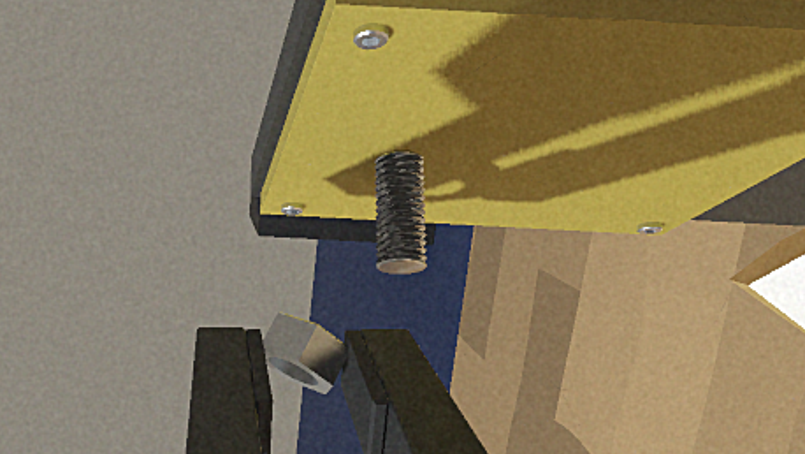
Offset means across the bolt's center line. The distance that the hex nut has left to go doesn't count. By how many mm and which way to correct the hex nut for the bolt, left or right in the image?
14.3 mm right
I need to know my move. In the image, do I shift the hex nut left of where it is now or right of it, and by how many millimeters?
Right of it, 14.3 mm
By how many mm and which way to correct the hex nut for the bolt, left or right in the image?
14.3 mm right
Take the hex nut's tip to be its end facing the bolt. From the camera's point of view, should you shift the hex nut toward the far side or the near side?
The near side
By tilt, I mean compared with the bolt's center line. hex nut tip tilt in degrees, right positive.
25.1
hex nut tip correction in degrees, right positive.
-25.1
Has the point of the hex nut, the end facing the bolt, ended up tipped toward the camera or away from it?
Away from it
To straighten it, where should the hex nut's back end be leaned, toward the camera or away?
It should be leaned away from the camera.
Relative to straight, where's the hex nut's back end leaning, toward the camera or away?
It's leaning toward the camera.
